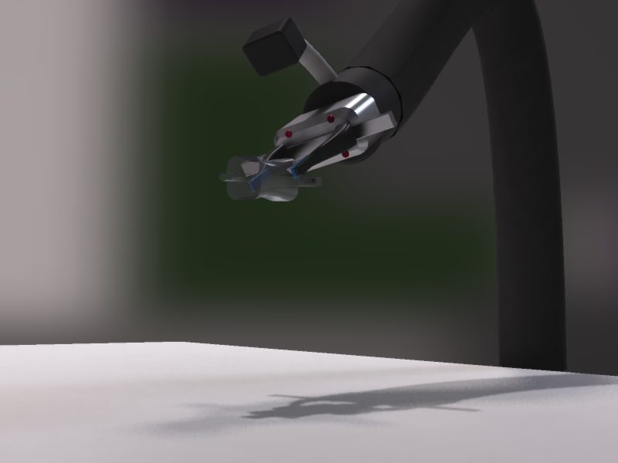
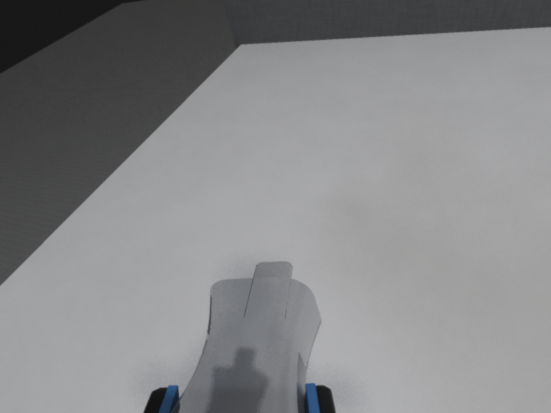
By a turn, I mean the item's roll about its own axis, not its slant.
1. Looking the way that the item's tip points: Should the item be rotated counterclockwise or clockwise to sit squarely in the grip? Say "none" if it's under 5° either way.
Clockwise
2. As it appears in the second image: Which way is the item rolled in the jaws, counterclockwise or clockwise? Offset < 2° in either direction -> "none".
Counterclockwise
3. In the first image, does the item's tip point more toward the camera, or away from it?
Toward
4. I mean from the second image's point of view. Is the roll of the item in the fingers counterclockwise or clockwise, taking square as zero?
Counterclockwise
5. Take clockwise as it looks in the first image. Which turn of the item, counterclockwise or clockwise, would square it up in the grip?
Counterclockwise
